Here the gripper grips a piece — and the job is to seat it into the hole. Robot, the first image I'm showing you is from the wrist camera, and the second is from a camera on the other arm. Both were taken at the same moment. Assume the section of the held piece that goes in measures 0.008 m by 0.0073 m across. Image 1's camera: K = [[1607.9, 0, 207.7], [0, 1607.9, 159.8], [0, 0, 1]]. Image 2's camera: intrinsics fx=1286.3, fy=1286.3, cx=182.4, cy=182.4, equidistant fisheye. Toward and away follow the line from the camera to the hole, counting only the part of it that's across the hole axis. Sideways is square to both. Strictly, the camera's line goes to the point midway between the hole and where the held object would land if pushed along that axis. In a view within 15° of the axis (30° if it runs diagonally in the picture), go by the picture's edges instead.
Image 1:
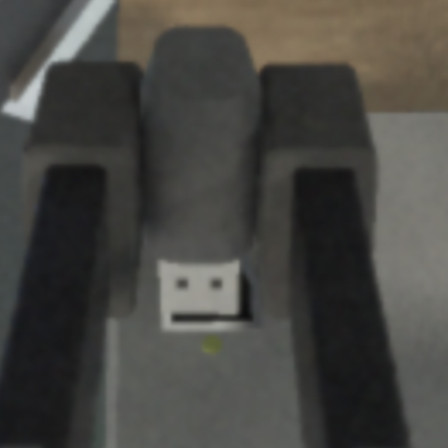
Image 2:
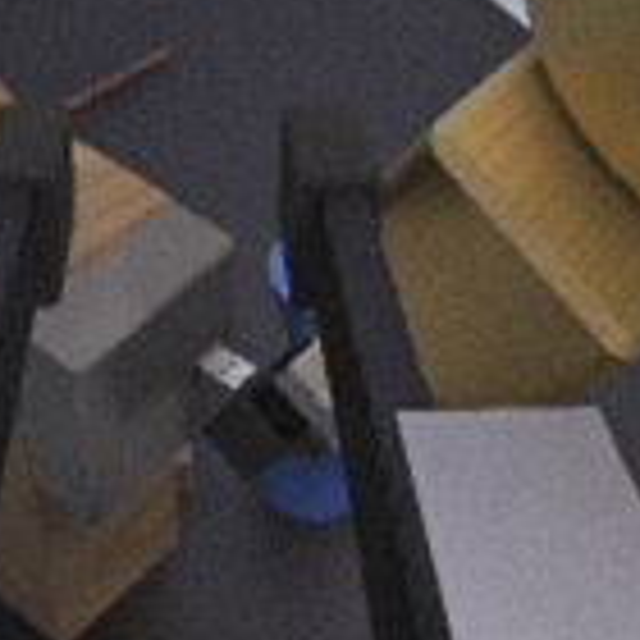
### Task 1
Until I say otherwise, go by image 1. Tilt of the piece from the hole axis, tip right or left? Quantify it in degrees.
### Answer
0°
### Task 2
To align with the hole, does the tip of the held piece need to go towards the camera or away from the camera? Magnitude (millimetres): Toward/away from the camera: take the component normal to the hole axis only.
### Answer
towards, 0.5 mm
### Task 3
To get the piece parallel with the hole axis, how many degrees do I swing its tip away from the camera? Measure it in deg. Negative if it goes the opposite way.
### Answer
0
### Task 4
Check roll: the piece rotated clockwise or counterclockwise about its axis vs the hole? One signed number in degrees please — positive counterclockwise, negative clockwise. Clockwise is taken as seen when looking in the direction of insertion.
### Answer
-1
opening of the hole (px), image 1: (210, 291)
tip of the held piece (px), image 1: (199, 286)
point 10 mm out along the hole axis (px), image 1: (211, 235)
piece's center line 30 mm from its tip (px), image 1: (200, 101)
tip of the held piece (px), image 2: (209, 364)
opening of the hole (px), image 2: (205, 366)
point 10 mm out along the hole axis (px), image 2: (237, 387)
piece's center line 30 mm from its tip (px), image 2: (307, 430)
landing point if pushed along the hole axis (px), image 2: (208, 364)
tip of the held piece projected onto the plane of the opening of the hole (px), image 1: (199, 287)
